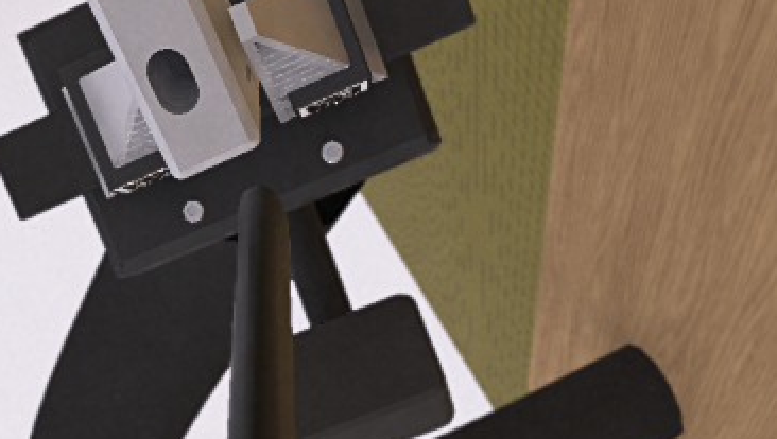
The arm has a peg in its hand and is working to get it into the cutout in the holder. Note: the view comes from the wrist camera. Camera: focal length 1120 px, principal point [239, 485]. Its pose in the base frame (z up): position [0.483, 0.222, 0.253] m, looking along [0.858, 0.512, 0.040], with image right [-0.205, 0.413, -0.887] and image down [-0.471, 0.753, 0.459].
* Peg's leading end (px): [264, 214]
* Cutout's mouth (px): [172, 82]
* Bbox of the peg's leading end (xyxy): [239, 185, 288, 242]
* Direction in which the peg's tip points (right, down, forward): [0.02, -0.59, 0.81]
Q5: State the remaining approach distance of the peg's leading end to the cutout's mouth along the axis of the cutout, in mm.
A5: Unclear from nearly end-on: probably 7 to 27 mm. A side view would help.
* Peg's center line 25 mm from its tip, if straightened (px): [266, 278]
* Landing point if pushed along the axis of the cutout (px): [263, 191]
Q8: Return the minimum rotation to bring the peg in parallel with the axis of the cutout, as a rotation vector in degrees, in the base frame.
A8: [0, -1, 1]
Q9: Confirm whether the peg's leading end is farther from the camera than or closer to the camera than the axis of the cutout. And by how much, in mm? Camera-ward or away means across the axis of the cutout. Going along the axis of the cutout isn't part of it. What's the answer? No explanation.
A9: 16.6 mm farther
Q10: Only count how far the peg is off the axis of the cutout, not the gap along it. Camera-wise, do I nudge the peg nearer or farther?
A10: nearer
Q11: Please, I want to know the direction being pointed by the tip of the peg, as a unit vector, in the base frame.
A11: [0.97, -0.02, -0.26]
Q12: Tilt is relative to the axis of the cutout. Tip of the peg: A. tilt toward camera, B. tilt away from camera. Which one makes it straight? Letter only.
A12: B
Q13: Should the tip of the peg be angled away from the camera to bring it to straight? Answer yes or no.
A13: yes
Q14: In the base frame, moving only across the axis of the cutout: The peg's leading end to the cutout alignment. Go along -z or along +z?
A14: +z
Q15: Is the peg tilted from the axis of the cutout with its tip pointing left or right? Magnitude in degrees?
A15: 1° right
